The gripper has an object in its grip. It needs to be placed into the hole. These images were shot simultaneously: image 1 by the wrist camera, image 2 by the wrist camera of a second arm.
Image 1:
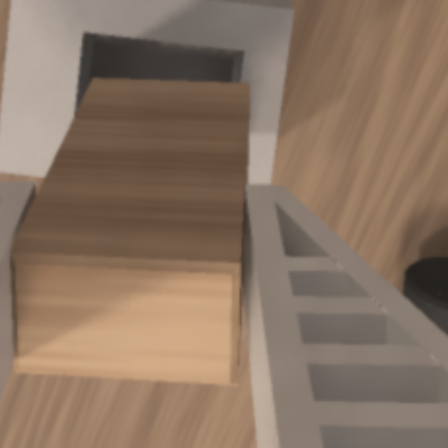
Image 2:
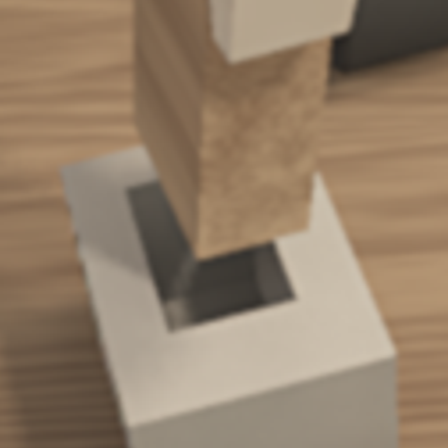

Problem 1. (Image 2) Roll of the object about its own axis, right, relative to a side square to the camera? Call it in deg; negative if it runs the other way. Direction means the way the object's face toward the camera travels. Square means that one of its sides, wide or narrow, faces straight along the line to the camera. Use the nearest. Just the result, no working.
23

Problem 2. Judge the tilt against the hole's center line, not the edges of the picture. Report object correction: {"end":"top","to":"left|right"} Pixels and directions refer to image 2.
{"end":"top","to":"left"}

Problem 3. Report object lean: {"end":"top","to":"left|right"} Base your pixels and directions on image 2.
{"end":"top","to":"right"}

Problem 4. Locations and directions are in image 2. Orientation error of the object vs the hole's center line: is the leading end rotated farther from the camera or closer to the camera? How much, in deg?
farther, 2 degrees

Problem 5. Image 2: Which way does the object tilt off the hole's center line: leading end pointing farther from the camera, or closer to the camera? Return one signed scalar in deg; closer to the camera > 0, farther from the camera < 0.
-2

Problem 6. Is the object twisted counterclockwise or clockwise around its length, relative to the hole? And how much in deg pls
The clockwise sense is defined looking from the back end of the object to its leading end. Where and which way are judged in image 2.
counterclockwise, 6 degrees

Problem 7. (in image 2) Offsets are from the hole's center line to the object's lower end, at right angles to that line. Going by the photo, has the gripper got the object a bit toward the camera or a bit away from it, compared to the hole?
A bit away from the camera, 3 mm.

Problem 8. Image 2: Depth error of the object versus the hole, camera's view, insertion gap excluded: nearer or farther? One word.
farther

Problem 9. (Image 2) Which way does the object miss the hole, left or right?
right

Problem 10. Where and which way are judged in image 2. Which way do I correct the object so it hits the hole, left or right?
left

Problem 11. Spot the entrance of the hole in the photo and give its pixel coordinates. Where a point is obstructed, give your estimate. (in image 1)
[157, 90]

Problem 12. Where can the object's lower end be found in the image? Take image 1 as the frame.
[171, 122]

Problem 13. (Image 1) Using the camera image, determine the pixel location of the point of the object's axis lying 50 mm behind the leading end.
[132, 285]

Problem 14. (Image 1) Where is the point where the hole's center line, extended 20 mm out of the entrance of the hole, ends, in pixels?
[152, 123]

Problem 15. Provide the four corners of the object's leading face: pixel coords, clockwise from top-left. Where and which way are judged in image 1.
[99, 81], [245, 86], [243, 163], [100, 157]

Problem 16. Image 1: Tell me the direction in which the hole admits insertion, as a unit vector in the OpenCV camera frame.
[0.02, -0.15, 0.99]

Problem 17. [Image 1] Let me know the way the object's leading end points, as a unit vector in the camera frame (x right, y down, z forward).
[0.09, -0.25, 0.96]

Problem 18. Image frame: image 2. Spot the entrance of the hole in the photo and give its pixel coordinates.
[207, 242]

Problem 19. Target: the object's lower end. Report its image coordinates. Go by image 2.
[218, 180]

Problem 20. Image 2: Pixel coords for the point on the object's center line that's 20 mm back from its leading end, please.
[224, 66]

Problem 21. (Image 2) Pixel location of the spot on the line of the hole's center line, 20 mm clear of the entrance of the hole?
[192, 132]

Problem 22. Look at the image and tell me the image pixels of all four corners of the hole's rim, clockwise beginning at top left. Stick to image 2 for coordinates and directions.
[124, 188], [243, 158], [298, 300], [168, 334]

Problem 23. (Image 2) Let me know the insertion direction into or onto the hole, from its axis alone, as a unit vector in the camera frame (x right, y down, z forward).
[0.03, 0.68, 0.73]

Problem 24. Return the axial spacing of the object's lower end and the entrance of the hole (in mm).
8 mm

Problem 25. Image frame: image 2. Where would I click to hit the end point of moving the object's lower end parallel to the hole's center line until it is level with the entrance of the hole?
[223, 221]

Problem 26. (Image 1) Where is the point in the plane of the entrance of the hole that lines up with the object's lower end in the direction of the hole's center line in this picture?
[172, 109]
